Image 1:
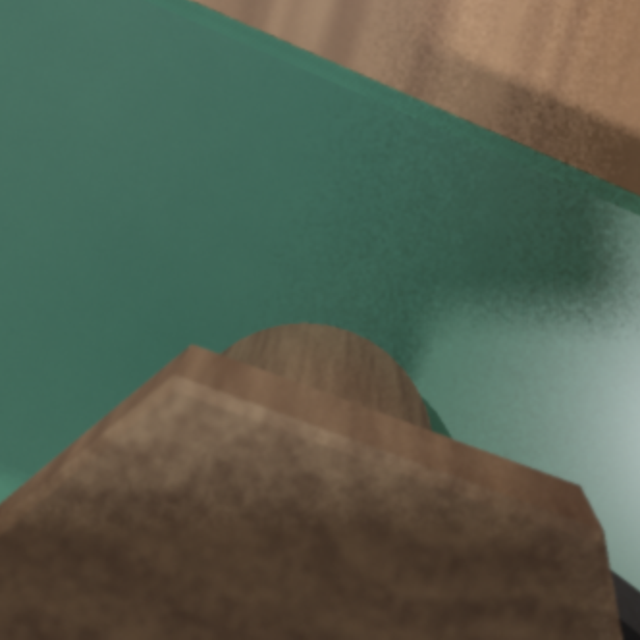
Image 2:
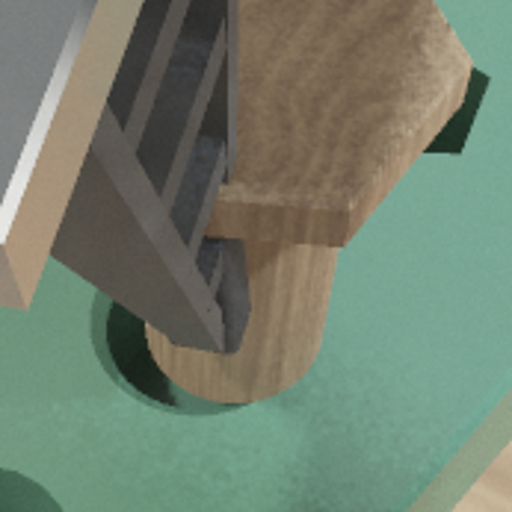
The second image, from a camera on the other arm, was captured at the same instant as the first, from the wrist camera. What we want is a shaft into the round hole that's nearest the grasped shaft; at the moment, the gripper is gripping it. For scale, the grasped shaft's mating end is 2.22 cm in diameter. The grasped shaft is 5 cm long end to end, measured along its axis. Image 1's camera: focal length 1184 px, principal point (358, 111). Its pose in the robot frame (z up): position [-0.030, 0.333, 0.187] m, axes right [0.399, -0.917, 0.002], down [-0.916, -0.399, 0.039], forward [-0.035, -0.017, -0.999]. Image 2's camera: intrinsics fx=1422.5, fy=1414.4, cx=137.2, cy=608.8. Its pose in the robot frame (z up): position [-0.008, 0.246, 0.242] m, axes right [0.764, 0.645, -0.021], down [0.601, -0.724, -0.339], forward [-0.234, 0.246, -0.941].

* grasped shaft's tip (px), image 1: (304, 451)
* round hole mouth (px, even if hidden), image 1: (311, 504)
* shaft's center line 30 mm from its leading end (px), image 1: (281, 613)
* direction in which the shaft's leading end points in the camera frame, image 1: [0.00, -0.04, 1.00]
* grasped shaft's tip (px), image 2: (234, 325)
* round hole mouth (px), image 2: (196, 321)
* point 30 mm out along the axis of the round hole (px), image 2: (201, 171)
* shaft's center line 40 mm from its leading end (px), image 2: (250, 112)
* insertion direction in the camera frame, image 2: [0.02, 0.34, 0.94]
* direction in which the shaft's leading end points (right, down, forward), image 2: [0.02, 0.34, 0.94]
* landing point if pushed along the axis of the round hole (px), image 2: (234, 326)
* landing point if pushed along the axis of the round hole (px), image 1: (304, 450)
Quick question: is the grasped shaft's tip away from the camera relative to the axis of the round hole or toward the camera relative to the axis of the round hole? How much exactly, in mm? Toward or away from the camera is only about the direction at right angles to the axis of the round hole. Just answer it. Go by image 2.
toward, 0.5 mm
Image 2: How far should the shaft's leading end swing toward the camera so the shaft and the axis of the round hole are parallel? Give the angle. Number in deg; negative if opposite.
0
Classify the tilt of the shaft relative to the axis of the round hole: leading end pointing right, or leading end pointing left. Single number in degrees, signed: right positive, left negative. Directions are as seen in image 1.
0
